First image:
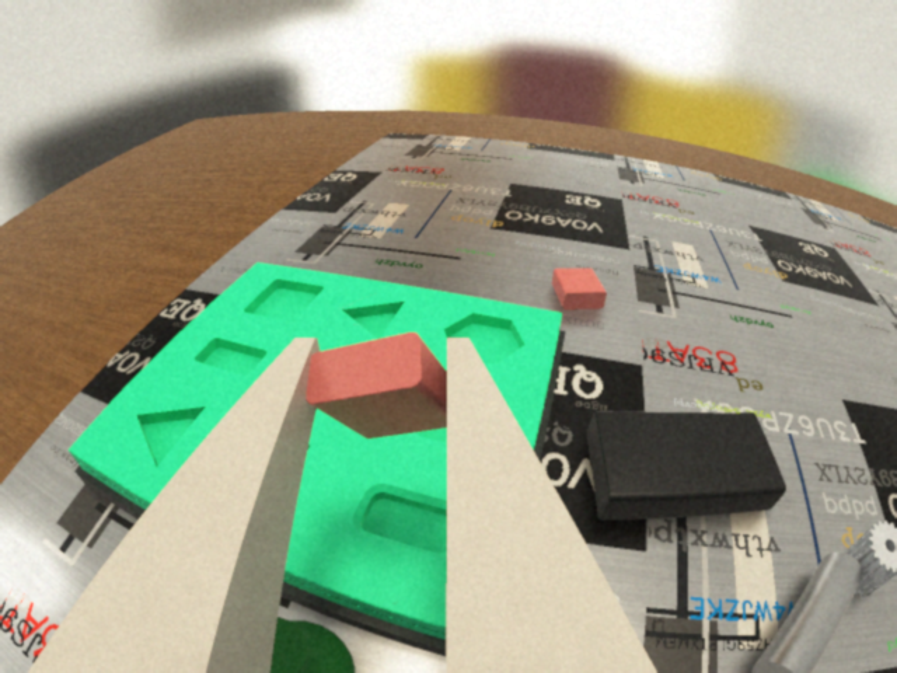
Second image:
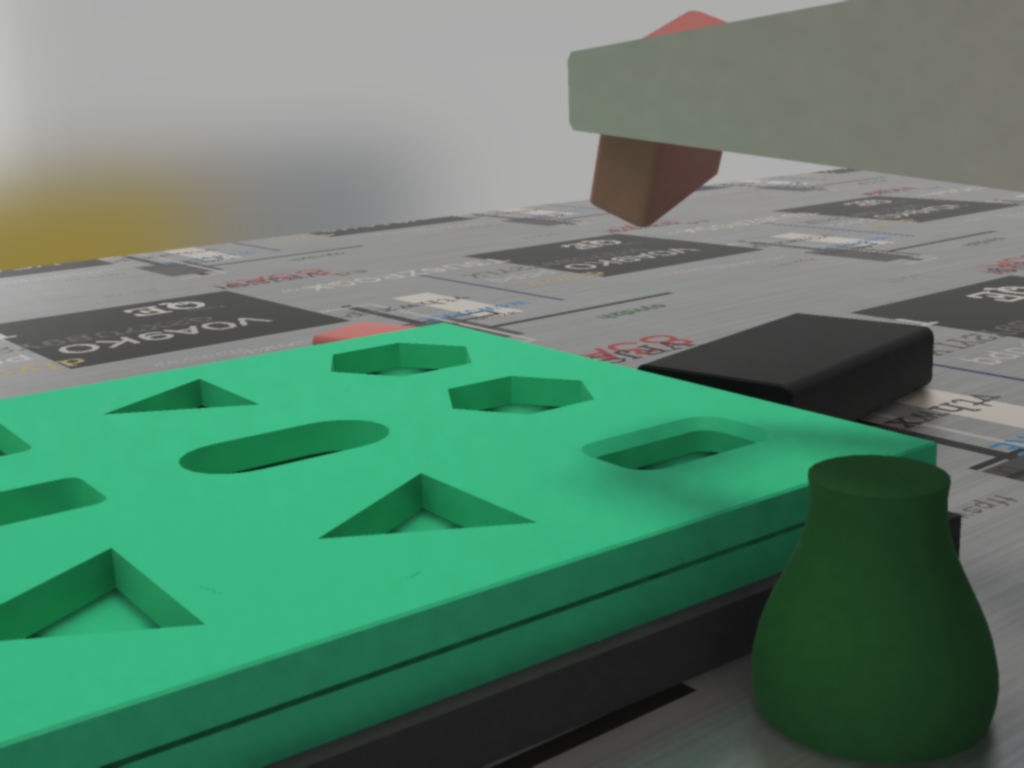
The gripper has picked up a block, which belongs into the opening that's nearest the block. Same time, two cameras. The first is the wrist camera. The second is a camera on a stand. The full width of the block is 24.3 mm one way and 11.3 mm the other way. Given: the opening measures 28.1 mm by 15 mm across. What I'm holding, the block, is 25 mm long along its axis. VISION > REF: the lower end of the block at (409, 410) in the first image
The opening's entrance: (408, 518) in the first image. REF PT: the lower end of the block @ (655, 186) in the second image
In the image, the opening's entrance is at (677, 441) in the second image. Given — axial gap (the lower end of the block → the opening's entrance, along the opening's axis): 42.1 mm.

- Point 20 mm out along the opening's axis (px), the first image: (403, 481)
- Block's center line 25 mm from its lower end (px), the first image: (360, 368)
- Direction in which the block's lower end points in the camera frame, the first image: [0.30, 0.45, 0.84]
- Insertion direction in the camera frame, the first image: [0.00, 0.78, 0.63]
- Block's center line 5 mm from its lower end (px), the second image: (660, 159)
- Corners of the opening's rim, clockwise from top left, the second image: (584, 448), (705, 417), (768, 434), (645, 469)
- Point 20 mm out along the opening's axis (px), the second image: (676, 324)
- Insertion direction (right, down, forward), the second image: [0.04, 0.97, 0.24]
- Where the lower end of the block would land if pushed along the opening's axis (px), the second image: (658, 433)
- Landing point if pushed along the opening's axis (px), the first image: (417, 503)

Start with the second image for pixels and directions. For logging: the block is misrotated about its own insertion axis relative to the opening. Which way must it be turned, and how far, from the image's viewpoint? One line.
clockwise 17 degrees

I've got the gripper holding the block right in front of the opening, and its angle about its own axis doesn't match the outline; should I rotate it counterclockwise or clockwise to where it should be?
Rotate it 17° clockwise.

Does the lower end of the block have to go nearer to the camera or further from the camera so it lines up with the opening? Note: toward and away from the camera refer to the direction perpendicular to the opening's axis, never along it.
Nearer

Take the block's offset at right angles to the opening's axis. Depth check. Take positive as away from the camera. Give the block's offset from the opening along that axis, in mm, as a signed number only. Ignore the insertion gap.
+4.7

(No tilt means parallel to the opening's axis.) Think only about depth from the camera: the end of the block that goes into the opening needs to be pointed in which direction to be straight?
Toward the camera

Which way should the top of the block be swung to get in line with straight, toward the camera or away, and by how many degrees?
Away from the camera, 27°

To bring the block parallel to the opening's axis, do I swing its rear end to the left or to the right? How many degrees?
Left, 10°
